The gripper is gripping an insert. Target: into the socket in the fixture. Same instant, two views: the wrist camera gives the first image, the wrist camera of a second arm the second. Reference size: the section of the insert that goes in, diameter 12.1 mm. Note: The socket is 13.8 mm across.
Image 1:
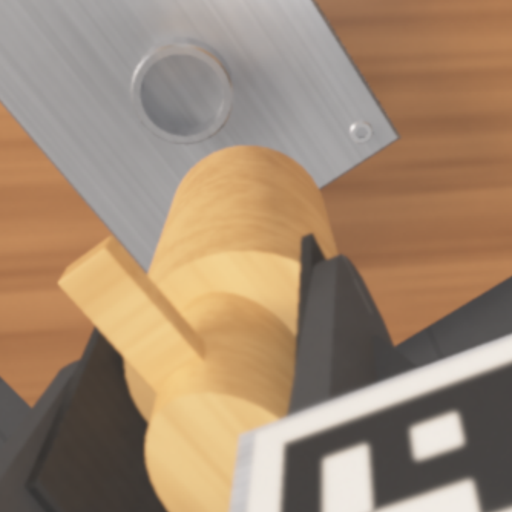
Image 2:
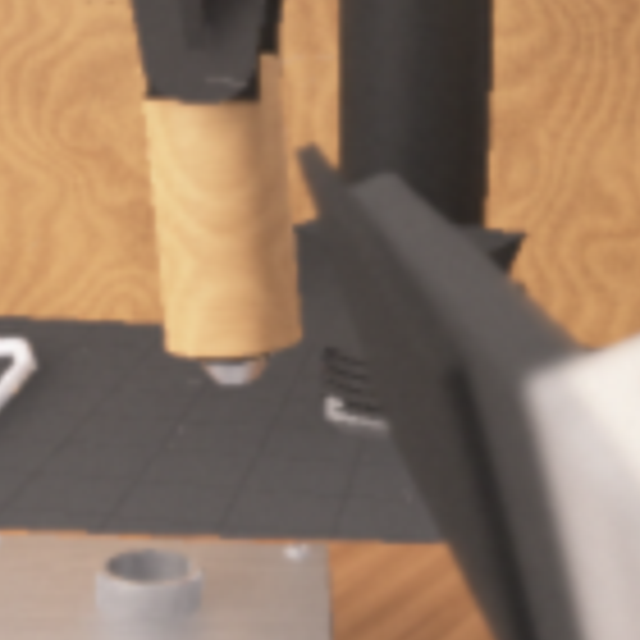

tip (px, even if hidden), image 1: [249, 209]
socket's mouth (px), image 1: [182, 95]
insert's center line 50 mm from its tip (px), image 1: [244, 371]
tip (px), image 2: [236, 378]
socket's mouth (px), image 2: [149, 565]
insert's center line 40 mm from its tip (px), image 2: [214, 118]
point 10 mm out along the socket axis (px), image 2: [149, 506]
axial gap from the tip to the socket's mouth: 29.9 mm
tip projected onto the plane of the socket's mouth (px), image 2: [233, 559]
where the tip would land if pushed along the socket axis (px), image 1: [247, 146]

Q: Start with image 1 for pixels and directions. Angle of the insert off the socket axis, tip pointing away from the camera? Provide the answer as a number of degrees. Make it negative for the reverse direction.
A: 5

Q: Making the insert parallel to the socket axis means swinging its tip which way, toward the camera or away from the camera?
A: toward

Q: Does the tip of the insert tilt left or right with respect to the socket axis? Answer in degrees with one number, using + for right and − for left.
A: 2

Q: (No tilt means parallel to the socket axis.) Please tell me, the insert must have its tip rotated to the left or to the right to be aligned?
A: To the left.

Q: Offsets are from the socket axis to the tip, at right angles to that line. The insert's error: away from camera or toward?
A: Away from the camera.

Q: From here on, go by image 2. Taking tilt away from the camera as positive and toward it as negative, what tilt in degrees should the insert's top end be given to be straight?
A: -2°

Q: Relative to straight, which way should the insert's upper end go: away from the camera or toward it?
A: Its upper end should go toward the camera.
